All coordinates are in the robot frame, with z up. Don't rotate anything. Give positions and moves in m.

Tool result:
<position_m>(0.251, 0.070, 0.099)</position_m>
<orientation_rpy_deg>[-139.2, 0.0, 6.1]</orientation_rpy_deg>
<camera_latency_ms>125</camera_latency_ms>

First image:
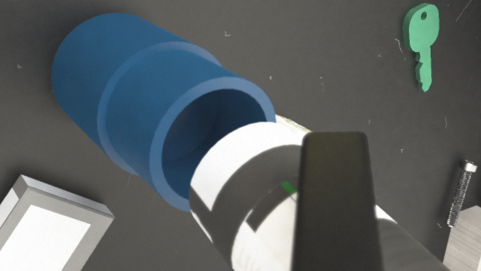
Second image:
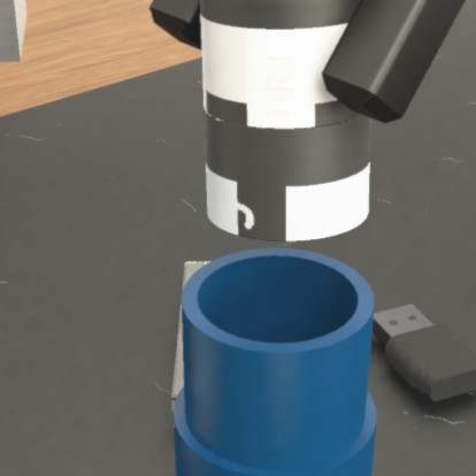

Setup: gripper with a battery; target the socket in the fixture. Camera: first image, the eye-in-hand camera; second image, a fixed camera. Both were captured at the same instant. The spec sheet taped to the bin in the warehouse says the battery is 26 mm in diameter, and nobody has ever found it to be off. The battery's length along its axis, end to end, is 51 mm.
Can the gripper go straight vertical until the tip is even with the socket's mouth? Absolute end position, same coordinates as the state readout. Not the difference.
(0.251, 0.070, 0.084)
